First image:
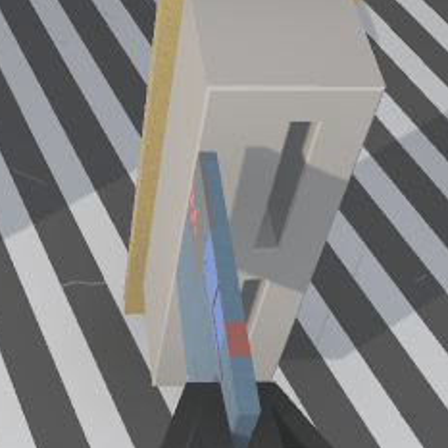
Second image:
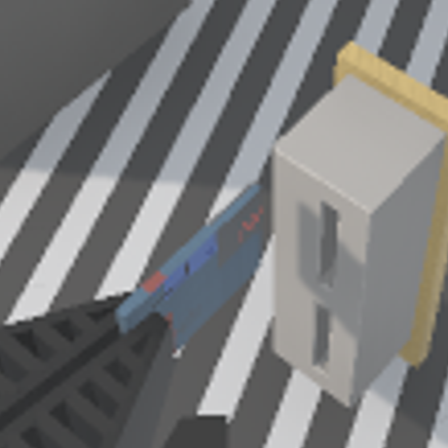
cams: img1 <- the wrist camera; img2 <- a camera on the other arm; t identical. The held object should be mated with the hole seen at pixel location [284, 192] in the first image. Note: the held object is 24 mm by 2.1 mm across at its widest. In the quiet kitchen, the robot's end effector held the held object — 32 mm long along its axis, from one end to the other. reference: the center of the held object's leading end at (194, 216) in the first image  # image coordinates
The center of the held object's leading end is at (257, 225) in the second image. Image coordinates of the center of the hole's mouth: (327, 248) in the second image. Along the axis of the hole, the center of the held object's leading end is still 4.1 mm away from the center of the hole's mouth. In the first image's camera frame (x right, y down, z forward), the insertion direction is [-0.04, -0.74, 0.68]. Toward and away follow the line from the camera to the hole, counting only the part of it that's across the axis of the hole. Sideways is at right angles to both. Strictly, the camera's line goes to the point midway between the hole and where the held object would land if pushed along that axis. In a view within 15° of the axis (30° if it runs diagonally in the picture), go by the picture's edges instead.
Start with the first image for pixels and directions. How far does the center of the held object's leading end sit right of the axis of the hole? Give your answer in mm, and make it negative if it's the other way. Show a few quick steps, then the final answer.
Leading end at (194, 216), hole at (284, 192)
Gap along the axis ≈ 4.1 mm
Pushed straight in, it lands at (190, 190)
Its miss has a component of 91.9 px left
Scale that way ≈ 7.9 px/mm
Offset = 91.9 / 7.9 = 11.6 mm
Answer: -11.6

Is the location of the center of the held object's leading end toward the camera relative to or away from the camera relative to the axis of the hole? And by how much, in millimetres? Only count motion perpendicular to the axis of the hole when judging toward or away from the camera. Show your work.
The first image: leading end at (194, 216), hole at (284, 192)
The second image: leading end at (257, 225), hole at (327, 248)
Let g be the gap along the axis, d the offset away from the first image's camera, and s the offset to the right in the first image
s ≈ -11.6 mm
In the first image it looks 0.5 mm out along the axis: 0.79 g + 0.62 d + 0.04 s = 0.5
In the second image it looks -11.5 mm across the axis (right is positive): 0.59 d + 0.81 s = -11.5
Solving: g = 4.0 mm, d = -3.6 mm
Answer: 3.6 mm toward

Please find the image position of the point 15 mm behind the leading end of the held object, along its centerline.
(208, 320)

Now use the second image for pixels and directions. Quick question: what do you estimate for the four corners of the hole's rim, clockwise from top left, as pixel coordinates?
(322, 202), (337, 212), (331, 291), (317, 281)

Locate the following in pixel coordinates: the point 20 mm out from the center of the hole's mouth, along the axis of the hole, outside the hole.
(251, 329)

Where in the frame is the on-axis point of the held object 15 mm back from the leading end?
(198, 282)

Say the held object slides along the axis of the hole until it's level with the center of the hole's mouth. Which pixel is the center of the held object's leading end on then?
(272, 210)
